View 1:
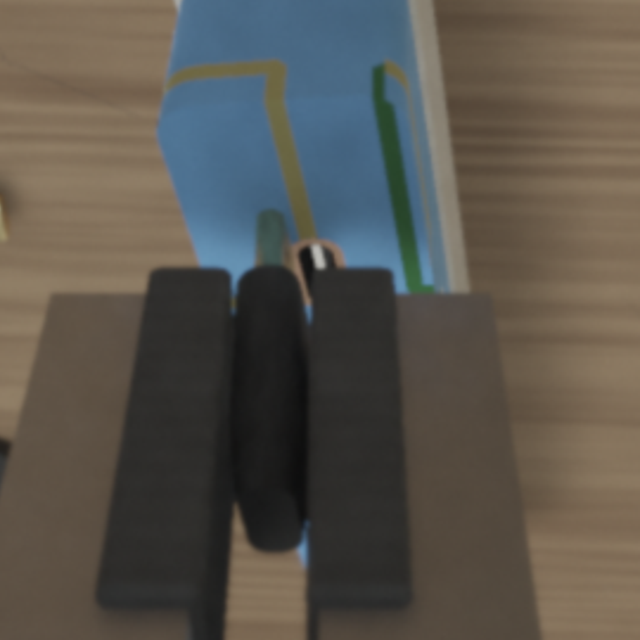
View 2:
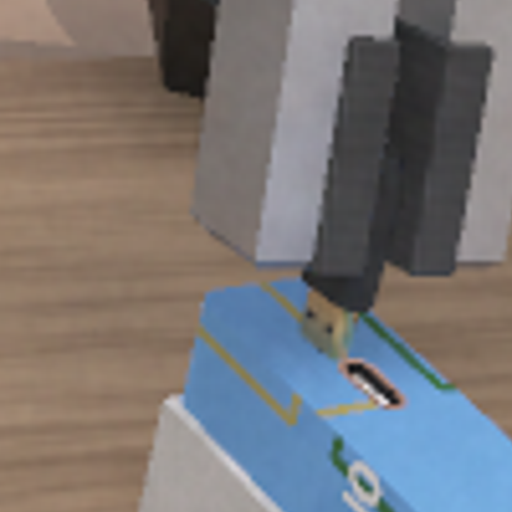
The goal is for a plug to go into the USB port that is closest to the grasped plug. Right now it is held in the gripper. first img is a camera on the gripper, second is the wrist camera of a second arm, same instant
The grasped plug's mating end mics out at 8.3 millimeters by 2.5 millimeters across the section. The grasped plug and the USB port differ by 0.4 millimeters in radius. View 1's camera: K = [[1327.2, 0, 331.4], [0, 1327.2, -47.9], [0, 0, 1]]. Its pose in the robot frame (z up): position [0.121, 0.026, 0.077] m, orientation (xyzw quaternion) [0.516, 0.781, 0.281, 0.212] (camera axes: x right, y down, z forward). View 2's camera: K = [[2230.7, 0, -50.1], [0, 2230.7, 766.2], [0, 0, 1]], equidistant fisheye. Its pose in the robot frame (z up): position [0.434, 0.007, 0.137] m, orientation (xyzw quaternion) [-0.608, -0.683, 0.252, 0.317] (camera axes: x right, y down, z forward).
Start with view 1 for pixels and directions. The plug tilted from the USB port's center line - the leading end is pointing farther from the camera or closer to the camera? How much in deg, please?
farther, 5 degrees
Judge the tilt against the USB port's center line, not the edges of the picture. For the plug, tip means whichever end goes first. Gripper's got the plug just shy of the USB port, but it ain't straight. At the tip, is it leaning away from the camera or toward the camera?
Away
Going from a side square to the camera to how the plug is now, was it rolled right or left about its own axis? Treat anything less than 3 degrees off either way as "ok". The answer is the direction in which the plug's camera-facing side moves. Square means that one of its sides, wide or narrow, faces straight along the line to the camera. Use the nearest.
left
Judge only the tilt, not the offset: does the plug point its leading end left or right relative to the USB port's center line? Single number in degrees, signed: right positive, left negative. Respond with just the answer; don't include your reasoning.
-3
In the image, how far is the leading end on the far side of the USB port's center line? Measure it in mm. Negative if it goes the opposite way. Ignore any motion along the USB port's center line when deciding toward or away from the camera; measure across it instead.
-6.2
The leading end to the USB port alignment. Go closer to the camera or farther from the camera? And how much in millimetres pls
farther, 6.2 mm
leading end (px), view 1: [275, 240]
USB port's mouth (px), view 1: [320, 274]
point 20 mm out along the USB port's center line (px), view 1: [308, 489]
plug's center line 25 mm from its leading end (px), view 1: [270, 510]
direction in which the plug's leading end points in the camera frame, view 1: [-0.02, -0.59, 0.81]
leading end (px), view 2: [322, 346]
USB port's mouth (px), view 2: [372, 383]
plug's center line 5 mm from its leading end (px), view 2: [332, 308]
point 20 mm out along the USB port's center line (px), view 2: [413, 234]
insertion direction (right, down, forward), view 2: [-0.13, 0.73, 0.67]
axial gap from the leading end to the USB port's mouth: 1.2 mm
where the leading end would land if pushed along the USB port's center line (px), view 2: [319, 355]
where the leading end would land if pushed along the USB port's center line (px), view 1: [276, 228]
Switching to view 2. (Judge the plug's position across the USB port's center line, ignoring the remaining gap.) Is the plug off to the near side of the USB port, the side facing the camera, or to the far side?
far
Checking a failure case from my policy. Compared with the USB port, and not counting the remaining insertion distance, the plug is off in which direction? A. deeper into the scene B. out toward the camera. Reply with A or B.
A
